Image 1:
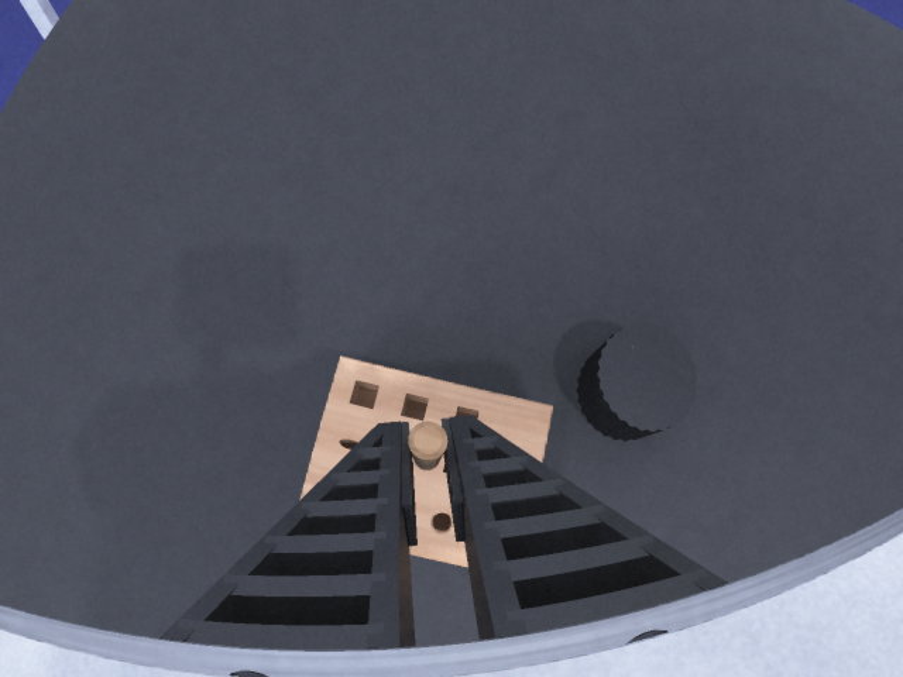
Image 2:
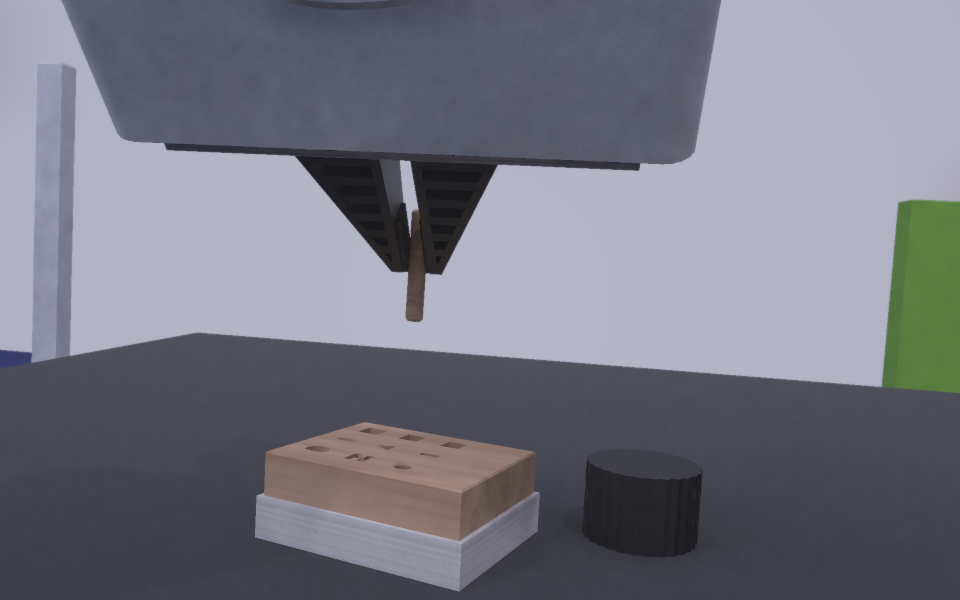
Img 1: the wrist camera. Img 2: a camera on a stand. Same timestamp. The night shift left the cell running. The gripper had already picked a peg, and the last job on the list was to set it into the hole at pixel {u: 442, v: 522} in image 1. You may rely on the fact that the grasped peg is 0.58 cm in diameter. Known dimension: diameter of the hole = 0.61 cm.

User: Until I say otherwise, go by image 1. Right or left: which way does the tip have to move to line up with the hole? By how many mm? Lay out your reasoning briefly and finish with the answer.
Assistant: Tip at (427, 457), hole at (442, 522)
Gap along the axis ≈ 44.1 mm
Pushed straight in, it lands at (428, 468)
Its miss has a component of 13.8 px left
Scale that way ≈ 3.26 px/mm
Offset = 13.8 / 3.26 = 4.2 mm
Answer: Right, 4.2 mm
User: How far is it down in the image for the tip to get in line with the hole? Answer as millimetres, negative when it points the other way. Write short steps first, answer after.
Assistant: Tip at (427, 457), hole at (442, 522)
Gap along the axis ≈ 44.1 mm
Pushed straight in, it lands at (428, 468)
Its miss has a component of 53.5 px up in the image
Scale that way ≈ 3.2 px/mm
Offset = 53.5 / 3.2 = 16.7 mm
Answer: 16.7
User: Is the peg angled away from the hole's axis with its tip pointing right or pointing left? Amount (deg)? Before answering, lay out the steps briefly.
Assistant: Tip at (427, 457)
30 mm back along its center line: (427, 444)
If it were straight, that would be at (425, 442)
The difference has a component of 2.7 px right
At about 6.25 px/mm, that's 2.7 / 6.25 = 0.4 mm
Its back end leans asin(0.4 / 30) = 1° that way, so its tip points left
Answer: Left, 1°
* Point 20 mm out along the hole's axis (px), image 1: (443, 526)
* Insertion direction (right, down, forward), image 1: [-0.03, 0.31, 0.95]
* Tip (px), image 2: (413, 321)
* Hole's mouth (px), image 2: (403, 466)
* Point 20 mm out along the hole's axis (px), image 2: (406, 403)
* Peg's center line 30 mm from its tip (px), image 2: (419, 230)
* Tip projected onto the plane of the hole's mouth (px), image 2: (407, 452)
